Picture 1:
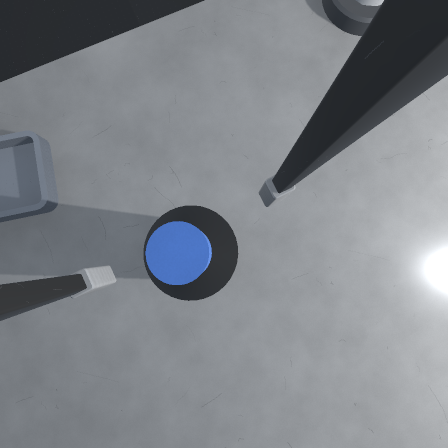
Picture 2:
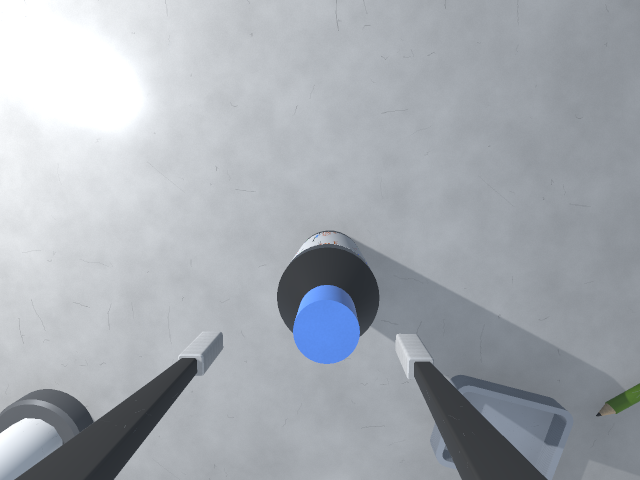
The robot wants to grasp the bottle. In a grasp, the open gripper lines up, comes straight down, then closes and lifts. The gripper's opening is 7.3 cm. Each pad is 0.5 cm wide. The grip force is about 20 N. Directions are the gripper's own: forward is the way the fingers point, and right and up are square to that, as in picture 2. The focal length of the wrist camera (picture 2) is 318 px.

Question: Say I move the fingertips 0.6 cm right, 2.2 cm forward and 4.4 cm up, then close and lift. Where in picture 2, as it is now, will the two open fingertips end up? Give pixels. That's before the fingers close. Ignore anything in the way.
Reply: (248, 233) and (402, 233)

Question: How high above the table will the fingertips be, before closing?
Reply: 13.7 cm

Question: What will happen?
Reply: The fingers miss it, and close on air.

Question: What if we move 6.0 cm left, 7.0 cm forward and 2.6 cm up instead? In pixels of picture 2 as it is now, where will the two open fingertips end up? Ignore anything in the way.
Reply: (166, 253) and (279, 253)

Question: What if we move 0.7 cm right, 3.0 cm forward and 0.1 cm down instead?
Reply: (256, 318) and (397, 319)

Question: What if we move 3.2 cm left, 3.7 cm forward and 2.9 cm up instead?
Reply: (186, 259) and (322, 259)

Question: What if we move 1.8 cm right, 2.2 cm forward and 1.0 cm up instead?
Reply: (274, 302) and (424, 303)
